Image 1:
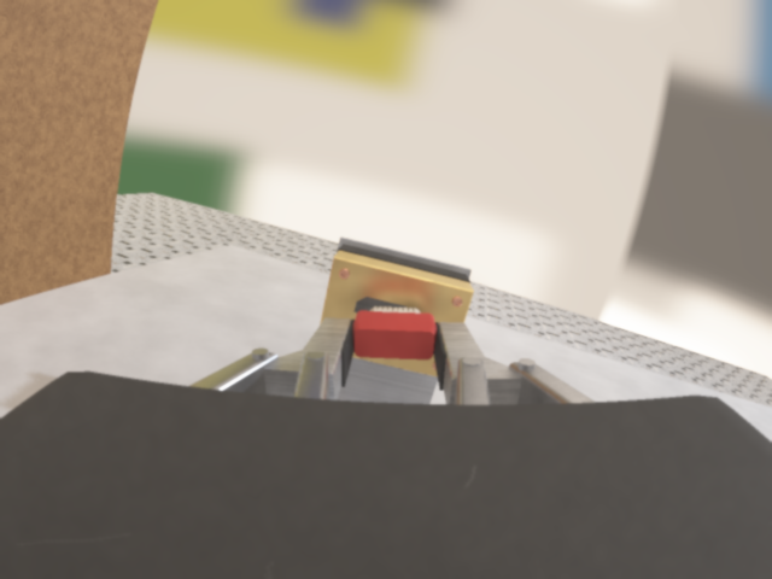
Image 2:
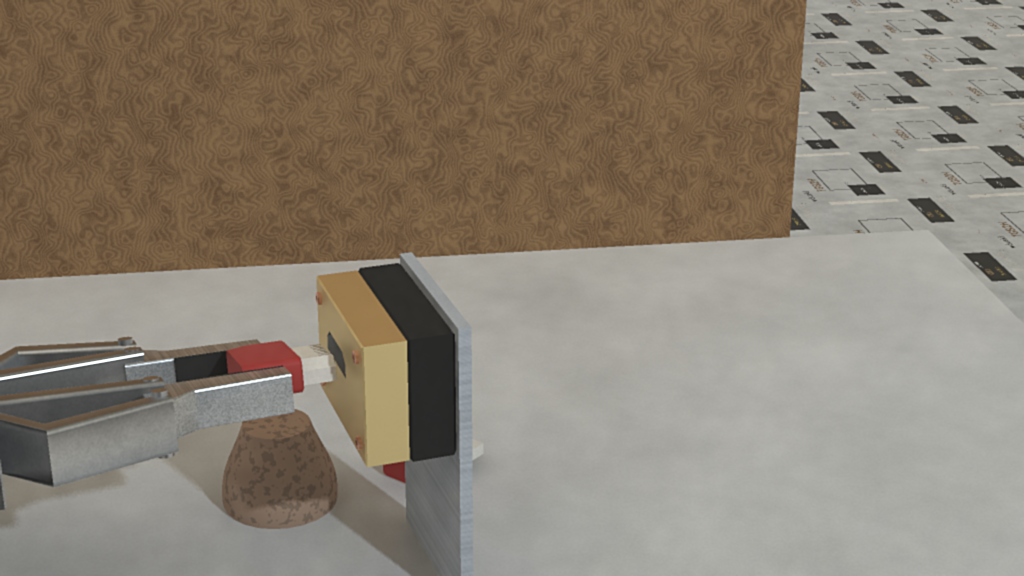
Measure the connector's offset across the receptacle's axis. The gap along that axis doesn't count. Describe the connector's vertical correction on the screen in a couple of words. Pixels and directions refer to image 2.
Move it up

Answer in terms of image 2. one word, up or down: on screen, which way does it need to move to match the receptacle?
up

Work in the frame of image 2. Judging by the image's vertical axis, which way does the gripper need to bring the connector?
Up

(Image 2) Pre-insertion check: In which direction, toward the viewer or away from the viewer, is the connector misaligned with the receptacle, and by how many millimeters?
Toward the viewer, 4 mm

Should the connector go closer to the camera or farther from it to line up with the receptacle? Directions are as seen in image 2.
Farther

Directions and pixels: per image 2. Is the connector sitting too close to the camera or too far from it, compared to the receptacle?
Too close
